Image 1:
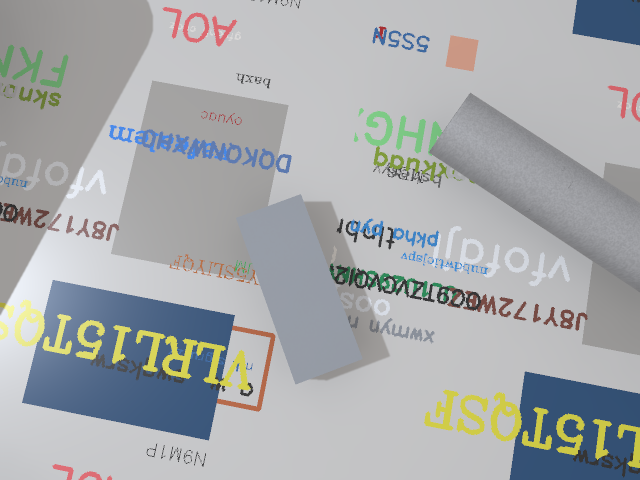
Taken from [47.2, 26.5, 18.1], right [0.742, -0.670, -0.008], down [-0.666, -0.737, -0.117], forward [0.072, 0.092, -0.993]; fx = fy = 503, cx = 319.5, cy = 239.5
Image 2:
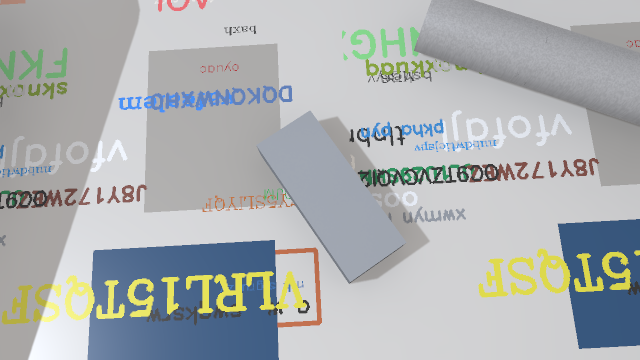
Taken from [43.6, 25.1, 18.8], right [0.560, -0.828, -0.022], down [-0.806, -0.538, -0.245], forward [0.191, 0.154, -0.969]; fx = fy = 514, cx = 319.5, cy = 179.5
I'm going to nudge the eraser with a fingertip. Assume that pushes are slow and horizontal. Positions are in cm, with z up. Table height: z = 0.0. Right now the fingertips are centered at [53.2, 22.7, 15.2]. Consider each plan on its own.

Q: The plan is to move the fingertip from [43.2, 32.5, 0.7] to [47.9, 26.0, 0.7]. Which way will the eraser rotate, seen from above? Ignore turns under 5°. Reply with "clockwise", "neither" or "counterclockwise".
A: clockwise

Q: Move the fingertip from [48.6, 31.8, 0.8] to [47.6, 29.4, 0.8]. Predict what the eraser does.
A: It slides along with almost no turn.

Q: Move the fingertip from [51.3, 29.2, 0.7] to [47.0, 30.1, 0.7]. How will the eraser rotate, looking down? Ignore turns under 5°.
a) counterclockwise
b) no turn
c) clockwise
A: a

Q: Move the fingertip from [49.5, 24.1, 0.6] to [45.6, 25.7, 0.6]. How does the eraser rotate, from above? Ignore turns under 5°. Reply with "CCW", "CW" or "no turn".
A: CW

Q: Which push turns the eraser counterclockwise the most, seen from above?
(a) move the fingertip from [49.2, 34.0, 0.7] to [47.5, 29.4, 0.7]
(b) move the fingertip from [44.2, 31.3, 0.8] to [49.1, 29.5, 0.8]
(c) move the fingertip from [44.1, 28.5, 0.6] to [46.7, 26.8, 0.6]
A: (c)

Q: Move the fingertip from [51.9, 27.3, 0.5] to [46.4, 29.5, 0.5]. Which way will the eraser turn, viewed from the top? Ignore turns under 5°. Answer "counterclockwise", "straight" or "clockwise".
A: counterclockwise

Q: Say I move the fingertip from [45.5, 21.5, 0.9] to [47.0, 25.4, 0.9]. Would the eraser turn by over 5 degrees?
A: Yes

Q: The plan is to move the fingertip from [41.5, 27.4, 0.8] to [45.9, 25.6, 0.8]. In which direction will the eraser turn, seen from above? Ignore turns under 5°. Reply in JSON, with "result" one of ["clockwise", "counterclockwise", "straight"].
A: {"result": "counterclockwise"}
